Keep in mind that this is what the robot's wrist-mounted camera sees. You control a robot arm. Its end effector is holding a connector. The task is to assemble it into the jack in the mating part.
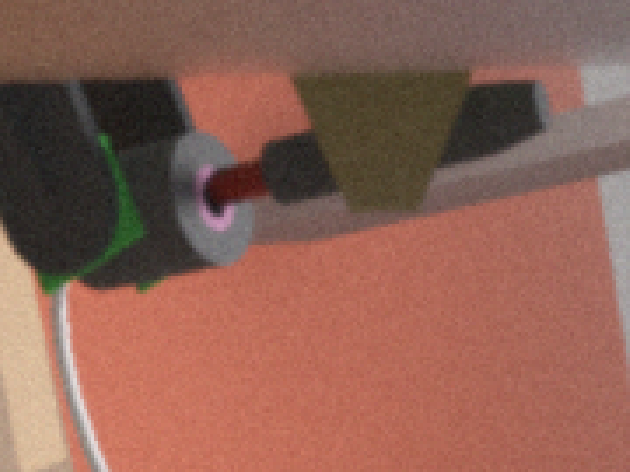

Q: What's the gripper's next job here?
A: Shift the connector 1.2 mm down in the image and 1.6 mm farther from the camera. Then guide it straight in.
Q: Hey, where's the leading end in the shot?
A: [215, 189]
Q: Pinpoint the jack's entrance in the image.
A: [214, 198]
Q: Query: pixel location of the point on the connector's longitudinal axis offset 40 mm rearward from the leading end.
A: [470, 123]
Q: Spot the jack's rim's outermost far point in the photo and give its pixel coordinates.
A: [225, 195]
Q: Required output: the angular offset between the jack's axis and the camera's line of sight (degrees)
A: 56.0°
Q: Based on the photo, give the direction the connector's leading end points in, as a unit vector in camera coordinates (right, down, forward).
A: [-0.89, 0.11, 0.45]
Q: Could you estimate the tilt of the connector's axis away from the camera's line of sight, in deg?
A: 56.2°
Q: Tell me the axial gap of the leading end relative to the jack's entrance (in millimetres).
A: 1.7 mm
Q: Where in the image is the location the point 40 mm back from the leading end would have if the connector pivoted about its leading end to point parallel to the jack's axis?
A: [470, 123]
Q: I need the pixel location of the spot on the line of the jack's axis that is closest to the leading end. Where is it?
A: [223, 196]
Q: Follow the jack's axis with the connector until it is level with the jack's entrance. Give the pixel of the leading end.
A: [205, 191]
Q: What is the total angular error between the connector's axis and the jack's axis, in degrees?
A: 0.0°
